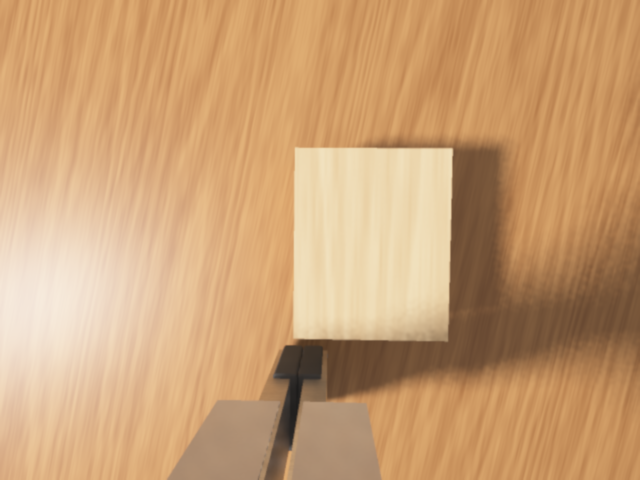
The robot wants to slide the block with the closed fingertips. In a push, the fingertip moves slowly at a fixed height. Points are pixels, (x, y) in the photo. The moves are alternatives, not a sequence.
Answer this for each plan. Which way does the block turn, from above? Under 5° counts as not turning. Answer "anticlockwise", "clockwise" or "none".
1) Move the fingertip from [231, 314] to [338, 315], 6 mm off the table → anticlockwise
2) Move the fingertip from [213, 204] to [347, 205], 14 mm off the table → clockwise
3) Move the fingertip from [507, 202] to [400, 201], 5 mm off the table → anticlockwise
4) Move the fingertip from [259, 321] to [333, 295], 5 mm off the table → anticlockwise
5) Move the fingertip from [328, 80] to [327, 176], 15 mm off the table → anticlockwise
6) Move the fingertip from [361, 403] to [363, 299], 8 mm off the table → none
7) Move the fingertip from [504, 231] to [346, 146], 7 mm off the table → anticlockwise
